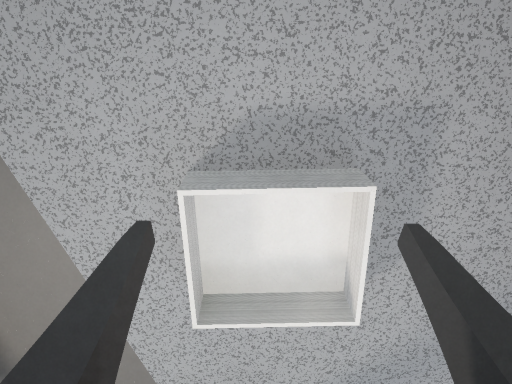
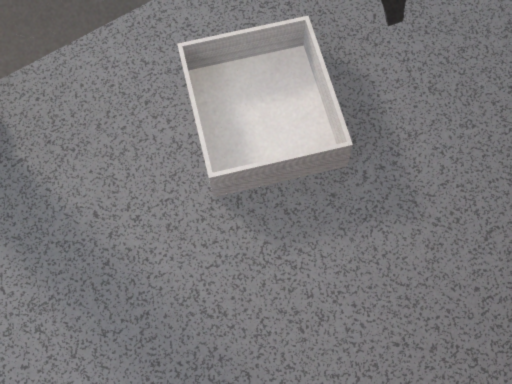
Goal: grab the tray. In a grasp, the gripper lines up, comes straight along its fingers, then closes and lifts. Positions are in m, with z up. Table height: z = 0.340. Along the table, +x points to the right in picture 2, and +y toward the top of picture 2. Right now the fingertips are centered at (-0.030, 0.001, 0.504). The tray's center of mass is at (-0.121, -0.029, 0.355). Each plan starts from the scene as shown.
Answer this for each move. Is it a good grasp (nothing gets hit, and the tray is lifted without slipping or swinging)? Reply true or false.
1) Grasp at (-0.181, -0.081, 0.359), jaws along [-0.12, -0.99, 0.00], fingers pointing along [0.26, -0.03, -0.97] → false
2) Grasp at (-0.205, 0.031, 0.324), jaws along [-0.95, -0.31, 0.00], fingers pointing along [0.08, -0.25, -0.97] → false
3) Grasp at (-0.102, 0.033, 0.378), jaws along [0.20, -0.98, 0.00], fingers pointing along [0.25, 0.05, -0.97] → true
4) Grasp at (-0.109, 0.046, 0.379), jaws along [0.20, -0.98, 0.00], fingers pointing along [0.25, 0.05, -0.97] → true
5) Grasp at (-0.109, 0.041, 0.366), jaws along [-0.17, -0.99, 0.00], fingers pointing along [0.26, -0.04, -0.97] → true
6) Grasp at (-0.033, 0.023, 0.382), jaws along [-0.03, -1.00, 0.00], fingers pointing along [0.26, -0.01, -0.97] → false
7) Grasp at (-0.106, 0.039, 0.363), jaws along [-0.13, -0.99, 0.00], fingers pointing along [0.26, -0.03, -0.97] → true
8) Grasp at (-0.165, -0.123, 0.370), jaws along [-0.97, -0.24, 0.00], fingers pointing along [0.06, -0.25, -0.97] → false
